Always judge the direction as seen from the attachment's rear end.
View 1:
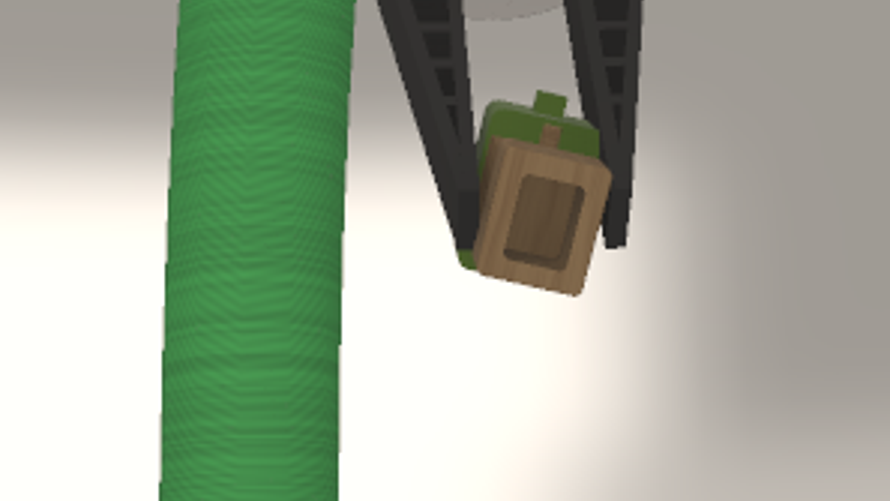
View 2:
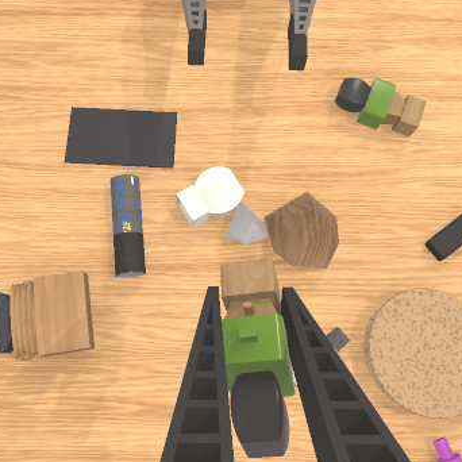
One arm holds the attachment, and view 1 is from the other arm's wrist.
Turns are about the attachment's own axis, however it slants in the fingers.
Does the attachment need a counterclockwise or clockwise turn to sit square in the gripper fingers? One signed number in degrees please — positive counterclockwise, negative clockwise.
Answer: -13.9
